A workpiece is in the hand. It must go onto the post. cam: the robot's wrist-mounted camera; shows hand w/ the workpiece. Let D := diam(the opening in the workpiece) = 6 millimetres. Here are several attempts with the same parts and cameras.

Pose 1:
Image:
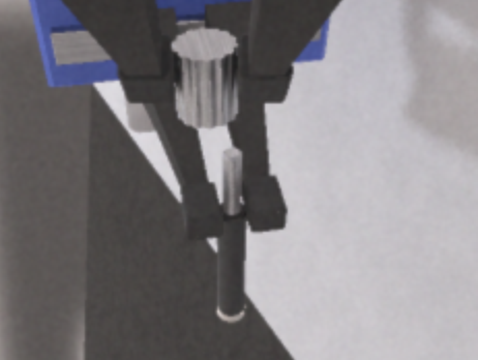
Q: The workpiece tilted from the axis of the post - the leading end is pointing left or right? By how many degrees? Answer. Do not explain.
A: 0.9° right

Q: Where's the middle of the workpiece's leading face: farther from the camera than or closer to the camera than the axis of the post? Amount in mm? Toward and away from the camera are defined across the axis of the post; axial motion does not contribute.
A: 18 mm closer

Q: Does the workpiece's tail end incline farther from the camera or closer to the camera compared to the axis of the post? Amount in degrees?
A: 1.2° farther

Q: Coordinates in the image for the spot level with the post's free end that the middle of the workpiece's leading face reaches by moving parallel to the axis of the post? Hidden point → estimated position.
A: (209, 197)

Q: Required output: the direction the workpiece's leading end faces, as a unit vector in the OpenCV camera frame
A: [0.03, 0.75, 0.66]

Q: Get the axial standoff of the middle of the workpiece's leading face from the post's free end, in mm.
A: 28

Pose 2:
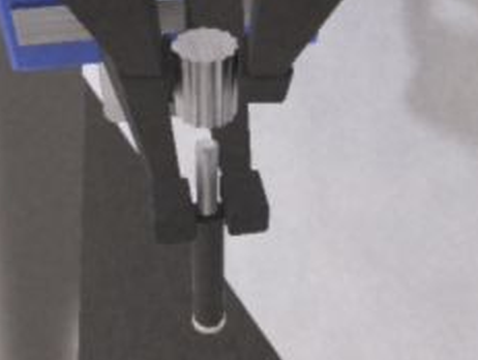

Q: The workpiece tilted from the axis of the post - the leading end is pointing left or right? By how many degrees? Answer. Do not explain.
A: 0.0°

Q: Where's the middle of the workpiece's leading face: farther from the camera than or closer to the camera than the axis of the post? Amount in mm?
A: 0 mm

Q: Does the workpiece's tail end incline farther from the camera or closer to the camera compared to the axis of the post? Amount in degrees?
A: 0.0°

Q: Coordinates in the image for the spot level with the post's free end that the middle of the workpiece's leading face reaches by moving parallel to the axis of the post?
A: (206, 143)

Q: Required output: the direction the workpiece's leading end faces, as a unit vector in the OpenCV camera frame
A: [0.01, 0.73, 0.68]

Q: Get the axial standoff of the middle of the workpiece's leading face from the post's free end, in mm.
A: 10

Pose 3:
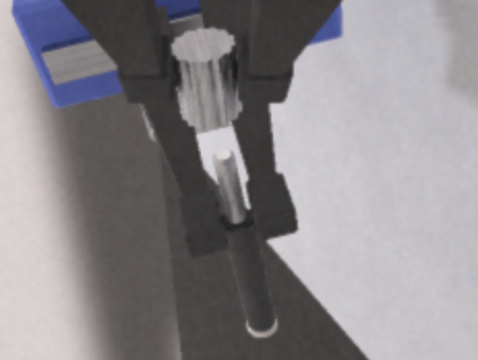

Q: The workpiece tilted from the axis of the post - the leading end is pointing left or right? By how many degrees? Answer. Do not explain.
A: 4.1° left

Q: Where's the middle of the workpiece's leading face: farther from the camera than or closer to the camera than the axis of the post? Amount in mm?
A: 2 mm closer

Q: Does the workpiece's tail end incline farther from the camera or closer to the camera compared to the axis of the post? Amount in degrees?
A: 0.7° closer

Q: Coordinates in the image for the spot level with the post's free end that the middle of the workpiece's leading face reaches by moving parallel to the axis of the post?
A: (223, 160)

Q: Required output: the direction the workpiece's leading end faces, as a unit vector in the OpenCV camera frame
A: [0.12, 0.73, 0.67]

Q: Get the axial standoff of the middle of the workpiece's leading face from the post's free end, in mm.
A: 16

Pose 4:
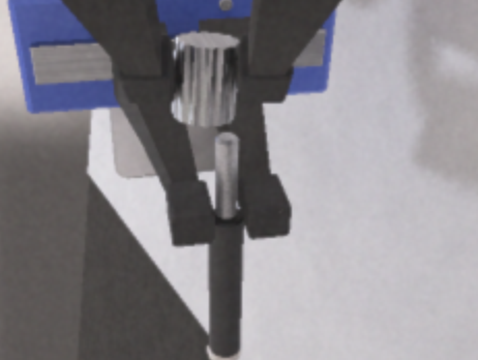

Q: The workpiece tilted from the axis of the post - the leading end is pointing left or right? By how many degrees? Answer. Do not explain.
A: 3.9° left

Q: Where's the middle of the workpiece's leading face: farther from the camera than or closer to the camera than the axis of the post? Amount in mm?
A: 3 mm closer

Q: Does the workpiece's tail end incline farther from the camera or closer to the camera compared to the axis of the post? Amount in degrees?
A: 6.4° farther

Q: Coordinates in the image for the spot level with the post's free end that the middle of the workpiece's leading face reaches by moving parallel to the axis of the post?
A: (203, 143)

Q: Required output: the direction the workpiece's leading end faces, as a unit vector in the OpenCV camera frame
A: [-0.06, 0.90, 0.44]

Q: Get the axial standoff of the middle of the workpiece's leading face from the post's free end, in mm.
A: 7

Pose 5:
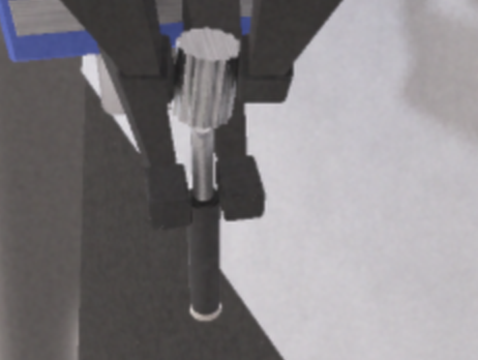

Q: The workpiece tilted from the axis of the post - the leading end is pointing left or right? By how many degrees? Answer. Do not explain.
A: 6.8° left

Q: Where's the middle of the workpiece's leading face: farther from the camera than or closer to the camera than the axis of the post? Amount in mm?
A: 4 mm closer

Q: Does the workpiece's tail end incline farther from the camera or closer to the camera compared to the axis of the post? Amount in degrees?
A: 2.3° farther

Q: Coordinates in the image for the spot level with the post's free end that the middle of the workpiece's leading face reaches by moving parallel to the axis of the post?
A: (201, 137)

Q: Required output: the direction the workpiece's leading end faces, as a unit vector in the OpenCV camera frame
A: [-0.11, 0.76, 0.65]

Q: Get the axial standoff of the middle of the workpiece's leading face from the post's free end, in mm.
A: 8

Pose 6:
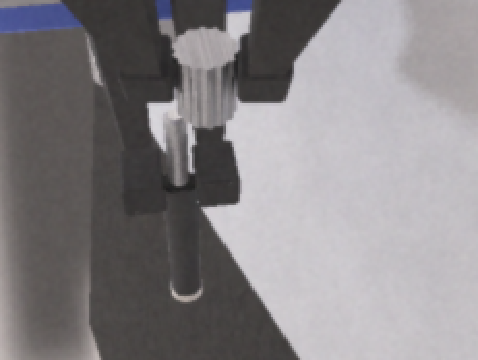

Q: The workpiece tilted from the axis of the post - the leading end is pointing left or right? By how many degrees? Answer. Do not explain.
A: 0.6° right

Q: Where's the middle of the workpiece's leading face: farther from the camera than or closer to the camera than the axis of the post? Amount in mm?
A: 2 mm closer

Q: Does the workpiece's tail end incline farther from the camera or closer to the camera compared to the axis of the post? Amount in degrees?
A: 4.1° closer

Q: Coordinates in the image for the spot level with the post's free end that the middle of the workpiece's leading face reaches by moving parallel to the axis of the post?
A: (207, 116)

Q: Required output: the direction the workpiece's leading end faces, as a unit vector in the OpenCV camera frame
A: [0.02, 0.63, 0.77]

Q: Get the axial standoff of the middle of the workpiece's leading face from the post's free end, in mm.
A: 3

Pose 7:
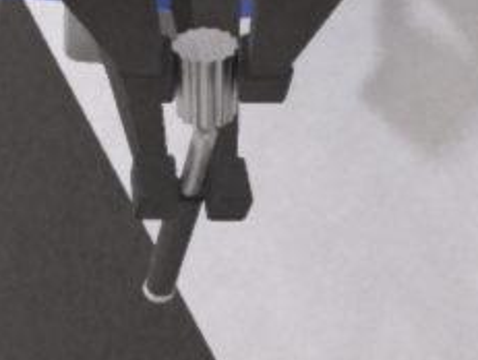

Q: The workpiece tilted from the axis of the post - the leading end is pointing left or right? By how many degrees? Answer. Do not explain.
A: 13.4° right

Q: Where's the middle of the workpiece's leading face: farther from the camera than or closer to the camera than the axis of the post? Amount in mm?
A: 0 mm

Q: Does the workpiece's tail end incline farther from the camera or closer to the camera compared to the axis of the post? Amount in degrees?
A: 3.6° farther

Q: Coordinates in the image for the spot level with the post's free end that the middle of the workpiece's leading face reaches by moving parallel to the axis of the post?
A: (201, 126)

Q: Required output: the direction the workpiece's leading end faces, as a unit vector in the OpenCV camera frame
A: [0.01, 0.73, 0.68]

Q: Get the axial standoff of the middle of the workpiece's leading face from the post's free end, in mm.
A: 5

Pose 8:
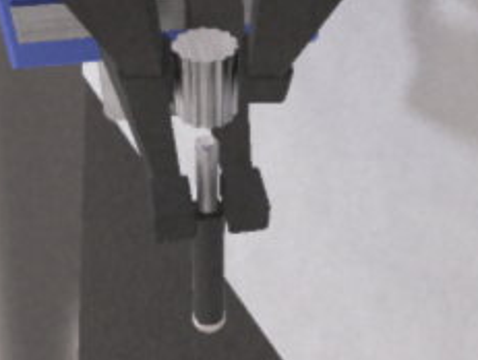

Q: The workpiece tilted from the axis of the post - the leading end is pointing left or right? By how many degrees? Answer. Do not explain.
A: 0.0°

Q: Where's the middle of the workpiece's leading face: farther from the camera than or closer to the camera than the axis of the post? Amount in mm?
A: 0 mm

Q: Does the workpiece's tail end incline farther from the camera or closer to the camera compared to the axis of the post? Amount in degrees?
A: 0.0°

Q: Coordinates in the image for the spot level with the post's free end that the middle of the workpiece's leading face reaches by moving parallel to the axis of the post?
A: (206, 140)

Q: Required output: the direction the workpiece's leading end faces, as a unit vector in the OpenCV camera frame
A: [0.01, 0.73, 0.68]

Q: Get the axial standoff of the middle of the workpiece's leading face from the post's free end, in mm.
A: 9
